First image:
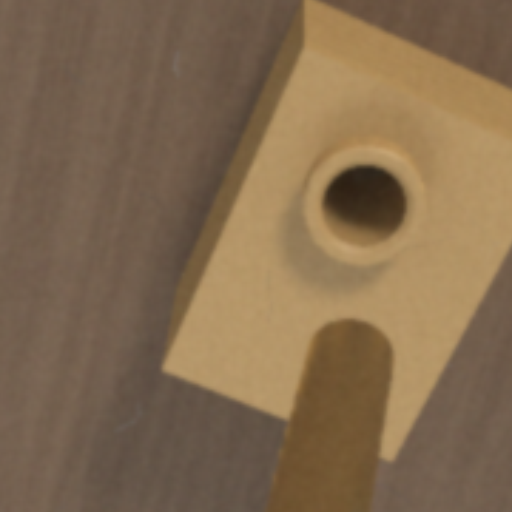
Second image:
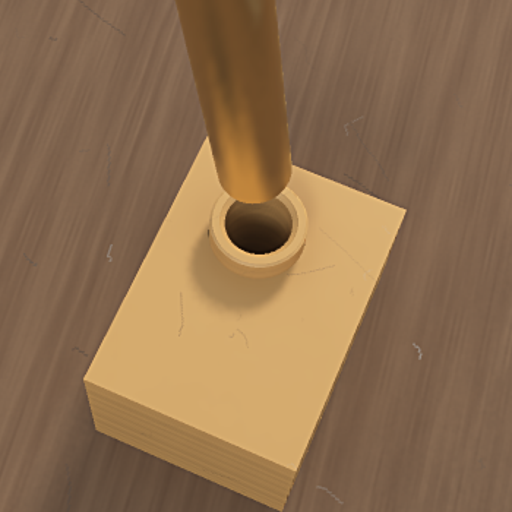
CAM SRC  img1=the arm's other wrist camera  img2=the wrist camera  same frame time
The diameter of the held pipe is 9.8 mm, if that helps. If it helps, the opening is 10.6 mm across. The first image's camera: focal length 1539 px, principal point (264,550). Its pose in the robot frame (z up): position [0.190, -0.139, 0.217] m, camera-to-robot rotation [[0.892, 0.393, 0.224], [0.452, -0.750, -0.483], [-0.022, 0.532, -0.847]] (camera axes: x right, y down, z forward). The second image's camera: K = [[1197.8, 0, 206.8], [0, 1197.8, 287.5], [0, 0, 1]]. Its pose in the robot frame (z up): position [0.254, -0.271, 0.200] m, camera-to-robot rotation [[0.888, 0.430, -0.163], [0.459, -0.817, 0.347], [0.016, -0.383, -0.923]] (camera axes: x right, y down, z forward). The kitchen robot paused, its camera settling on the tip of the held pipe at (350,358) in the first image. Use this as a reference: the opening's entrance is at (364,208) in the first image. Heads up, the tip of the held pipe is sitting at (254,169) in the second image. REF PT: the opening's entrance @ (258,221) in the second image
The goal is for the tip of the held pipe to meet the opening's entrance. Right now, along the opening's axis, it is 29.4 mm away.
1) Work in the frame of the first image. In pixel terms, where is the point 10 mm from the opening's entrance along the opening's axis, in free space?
(367,237)
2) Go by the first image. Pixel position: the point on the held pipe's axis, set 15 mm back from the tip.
(335,428)
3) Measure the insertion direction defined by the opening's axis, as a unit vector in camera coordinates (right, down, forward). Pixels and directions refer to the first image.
[0.02, -0.53, 0.85]
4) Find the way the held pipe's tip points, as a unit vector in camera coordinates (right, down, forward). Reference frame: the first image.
[0.15, -0.58, 0.80]
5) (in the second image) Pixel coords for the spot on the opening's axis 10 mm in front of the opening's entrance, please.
(262,191)
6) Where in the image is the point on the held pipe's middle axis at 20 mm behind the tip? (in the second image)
(242,96)
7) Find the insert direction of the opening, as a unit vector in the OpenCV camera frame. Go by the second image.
[-0.02, 0.38, 0.92]
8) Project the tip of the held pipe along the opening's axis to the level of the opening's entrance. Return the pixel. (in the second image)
(244,260)
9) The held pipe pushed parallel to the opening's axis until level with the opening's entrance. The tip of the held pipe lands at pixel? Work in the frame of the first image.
(344,259)
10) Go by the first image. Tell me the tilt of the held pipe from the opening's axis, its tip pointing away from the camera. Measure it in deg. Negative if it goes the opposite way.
-2.9
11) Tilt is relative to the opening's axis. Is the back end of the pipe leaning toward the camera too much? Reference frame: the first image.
No
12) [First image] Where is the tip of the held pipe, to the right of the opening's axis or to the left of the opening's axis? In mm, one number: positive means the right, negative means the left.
-3.0
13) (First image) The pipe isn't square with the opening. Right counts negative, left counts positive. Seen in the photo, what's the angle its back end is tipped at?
7.5°
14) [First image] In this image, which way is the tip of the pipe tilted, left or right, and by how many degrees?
Right, 7.5 degrees
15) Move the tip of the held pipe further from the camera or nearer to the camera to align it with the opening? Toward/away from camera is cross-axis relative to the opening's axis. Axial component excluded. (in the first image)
Nearer
